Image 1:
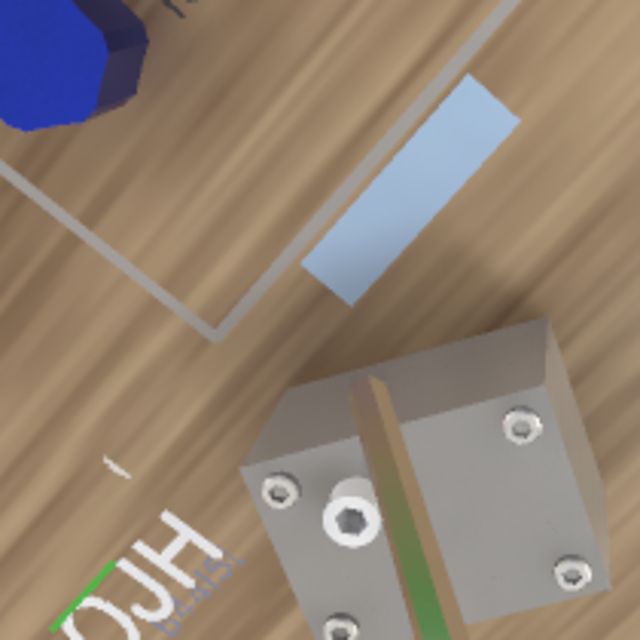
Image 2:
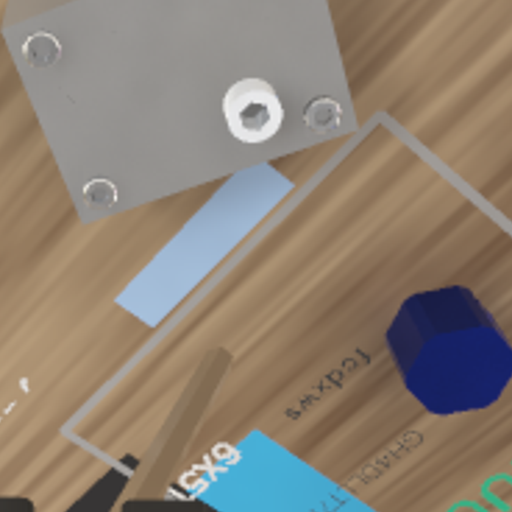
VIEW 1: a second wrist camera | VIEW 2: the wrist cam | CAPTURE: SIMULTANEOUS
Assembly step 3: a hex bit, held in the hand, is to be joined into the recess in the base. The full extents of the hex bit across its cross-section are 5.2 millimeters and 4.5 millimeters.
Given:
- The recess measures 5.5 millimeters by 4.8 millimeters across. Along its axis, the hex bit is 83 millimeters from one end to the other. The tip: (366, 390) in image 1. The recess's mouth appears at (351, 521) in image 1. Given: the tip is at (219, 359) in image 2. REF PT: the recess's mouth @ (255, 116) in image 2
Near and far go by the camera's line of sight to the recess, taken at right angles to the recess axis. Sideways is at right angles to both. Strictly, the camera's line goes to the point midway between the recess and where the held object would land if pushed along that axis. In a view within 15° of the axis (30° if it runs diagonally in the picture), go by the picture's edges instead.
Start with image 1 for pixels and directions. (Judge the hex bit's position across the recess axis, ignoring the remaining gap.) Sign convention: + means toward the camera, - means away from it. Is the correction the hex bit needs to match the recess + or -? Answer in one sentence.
The correction is -.
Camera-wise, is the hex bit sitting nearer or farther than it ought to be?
nearer
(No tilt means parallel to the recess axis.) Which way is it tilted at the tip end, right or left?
left
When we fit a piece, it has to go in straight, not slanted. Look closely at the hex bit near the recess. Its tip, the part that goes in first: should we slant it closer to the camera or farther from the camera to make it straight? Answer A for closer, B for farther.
B
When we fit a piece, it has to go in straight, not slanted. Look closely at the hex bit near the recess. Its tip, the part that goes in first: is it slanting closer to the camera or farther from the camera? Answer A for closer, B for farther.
A
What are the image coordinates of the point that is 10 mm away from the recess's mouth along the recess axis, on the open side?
(339, 555)
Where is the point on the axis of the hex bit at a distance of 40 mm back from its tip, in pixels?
(433, 610)
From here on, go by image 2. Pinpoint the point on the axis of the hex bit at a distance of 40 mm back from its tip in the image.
(156, 471)
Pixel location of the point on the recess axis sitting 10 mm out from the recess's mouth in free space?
(263, 138)
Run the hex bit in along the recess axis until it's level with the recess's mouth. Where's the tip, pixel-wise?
(205, 289)
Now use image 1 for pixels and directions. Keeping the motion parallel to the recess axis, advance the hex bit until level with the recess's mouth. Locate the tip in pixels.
(394, 327)
